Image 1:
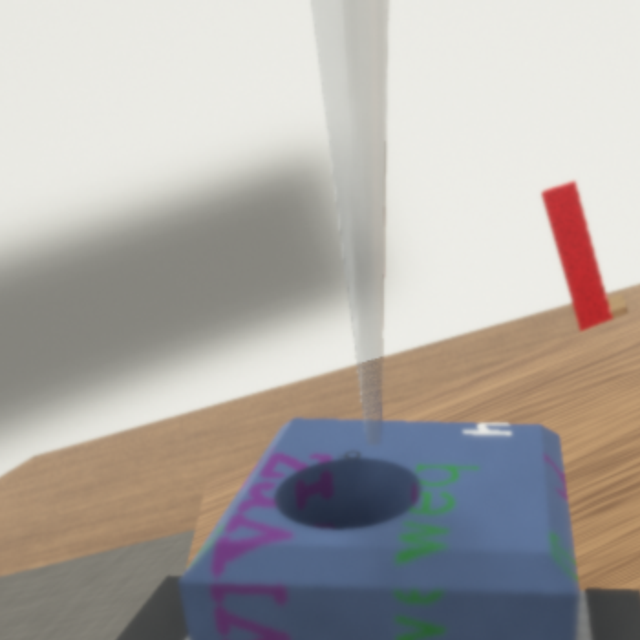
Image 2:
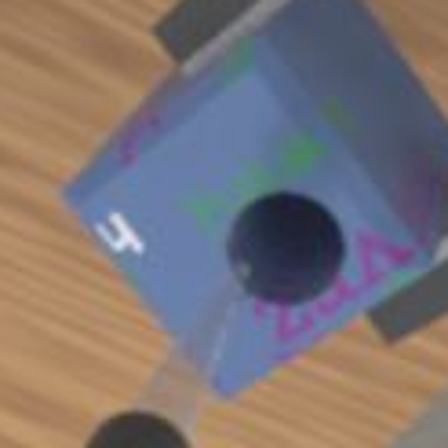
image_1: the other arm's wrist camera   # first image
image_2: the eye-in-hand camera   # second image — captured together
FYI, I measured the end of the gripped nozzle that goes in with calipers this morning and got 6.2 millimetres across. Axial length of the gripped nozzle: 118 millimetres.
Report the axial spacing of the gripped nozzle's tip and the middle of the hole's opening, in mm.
2.7 mm
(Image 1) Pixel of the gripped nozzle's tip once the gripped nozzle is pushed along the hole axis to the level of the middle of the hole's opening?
x=375, y=470
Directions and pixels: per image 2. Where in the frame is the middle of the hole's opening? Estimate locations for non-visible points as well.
x=285, y=250
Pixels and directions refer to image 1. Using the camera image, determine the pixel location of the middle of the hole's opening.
x=349, y=490
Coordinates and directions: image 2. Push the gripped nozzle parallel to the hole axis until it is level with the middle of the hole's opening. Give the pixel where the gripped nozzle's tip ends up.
x=245, y=258
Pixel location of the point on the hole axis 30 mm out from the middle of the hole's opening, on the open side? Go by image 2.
x=227, y=371
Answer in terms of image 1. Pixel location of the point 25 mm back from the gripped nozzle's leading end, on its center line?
x=356, y=124
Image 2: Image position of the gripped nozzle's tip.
x=240, y=268
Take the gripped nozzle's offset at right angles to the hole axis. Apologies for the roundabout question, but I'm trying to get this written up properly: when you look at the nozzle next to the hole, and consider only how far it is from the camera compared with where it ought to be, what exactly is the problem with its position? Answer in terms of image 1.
It's too far from the camera
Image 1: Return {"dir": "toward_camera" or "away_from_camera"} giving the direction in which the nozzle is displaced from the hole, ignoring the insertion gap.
{"dir": "away_from_camera"}
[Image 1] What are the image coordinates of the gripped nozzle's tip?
x=374, y=442
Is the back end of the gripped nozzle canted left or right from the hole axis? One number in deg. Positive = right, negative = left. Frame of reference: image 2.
0
